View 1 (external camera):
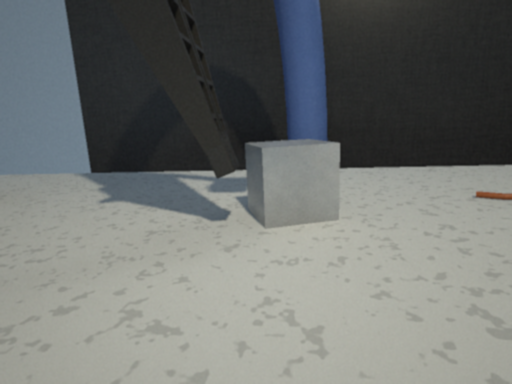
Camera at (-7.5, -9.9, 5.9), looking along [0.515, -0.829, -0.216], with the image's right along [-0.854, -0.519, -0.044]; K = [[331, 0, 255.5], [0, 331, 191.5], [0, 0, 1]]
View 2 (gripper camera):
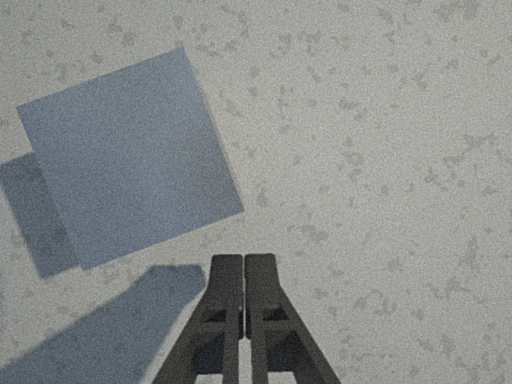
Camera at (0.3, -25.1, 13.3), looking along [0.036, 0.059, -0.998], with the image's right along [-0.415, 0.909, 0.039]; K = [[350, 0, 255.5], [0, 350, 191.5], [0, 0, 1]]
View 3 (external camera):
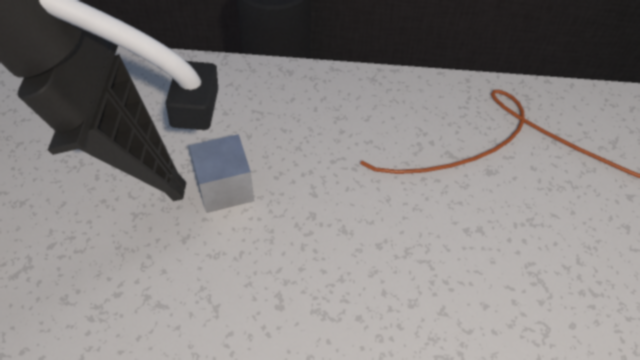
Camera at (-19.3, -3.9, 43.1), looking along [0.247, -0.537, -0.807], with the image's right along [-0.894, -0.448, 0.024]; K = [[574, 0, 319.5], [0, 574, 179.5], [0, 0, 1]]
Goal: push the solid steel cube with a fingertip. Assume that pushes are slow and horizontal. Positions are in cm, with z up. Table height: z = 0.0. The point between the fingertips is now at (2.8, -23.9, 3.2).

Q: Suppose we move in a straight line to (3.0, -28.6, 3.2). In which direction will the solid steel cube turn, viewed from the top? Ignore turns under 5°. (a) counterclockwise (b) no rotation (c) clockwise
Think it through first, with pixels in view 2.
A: The push goes from (243, 268) to (92, 206).
In view 2, it goes mostly left.
The center of mass is at (154, 162). Projected to the push's height, it's at (145, 161).
The push's line passes below the center of mass.
Pushing left, below the center of mass, turns it clockwise.
Answer: c

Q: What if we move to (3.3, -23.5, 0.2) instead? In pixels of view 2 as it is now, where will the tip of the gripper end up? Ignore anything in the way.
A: (247, 262)

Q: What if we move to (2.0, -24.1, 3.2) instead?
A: (251, 240)

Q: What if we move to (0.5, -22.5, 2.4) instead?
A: (316, 212)

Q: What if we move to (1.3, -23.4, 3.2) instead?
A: (282, 228)
